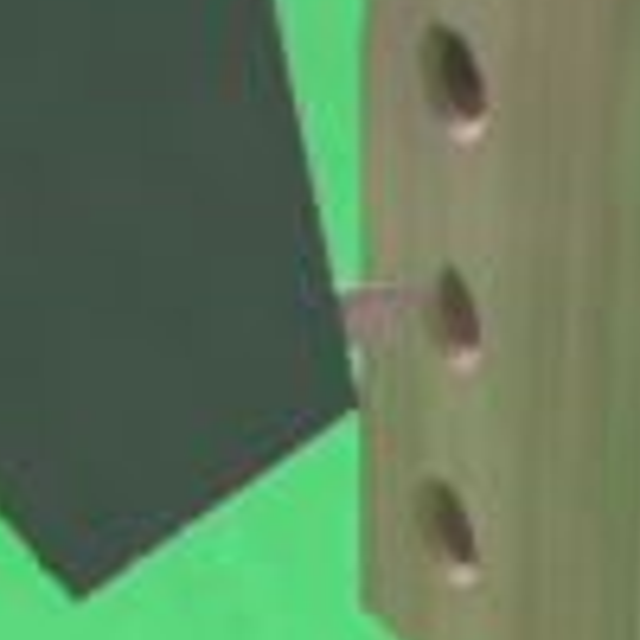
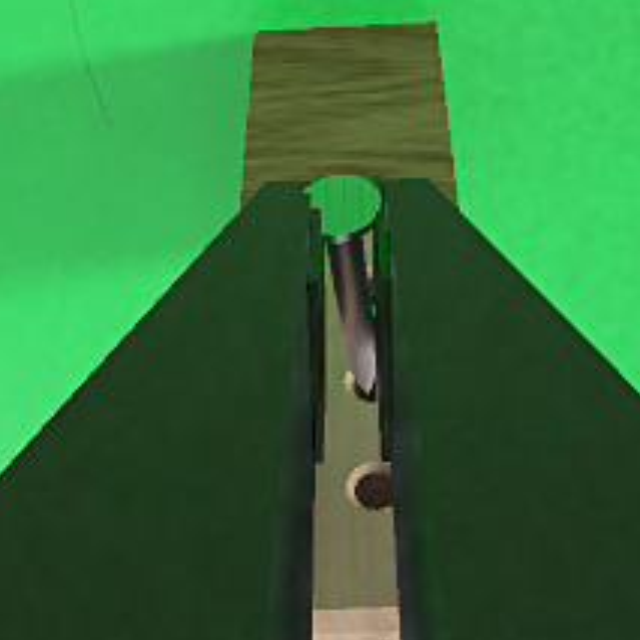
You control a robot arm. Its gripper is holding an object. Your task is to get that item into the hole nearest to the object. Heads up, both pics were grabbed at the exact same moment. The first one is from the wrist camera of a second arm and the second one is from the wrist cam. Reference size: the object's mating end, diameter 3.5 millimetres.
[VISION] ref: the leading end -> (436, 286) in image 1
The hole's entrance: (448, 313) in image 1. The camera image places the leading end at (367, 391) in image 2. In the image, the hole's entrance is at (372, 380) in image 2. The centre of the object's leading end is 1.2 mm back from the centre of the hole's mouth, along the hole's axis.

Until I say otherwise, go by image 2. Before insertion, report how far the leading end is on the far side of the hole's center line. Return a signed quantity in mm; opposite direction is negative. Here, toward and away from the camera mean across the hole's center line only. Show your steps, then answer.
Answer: Image 2: leading end at (367, 391), hole at (372, 380)
Image 1: leading end at (436, 286), hole at (448, 313)
Let g be the gap along the axis, d the offset away from image 2's camera, and s the offset to the right in image 2
s ≈ -0.7 mm
In image 2 it looks -1.2 mm out along the axis: 0.6 g + 0.8 d = -1.2
In image 1 it looks 0.2 mm out along the axis: 0.89 g + 0.26 d + 0.38 s = 0.2
Solving: g = 1.2 mm, d = -2.4 mm
Final answer: -2.4
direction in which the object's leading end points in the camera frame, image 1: [0.82, -0.33, 0.46]
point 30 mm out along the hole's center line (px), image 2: (359, 186)
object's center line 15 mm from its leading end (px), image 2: (354, 304)
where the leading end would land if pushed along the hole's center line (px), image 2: (367, 397)
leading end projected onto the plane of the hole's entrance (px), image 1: (454, 280)
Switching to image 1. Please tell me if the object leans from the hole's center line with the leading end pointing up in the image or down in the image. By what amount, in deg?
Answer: 1° up
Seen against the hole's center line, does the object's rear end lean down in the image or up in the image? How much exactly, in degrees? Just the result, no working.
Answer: 1° down
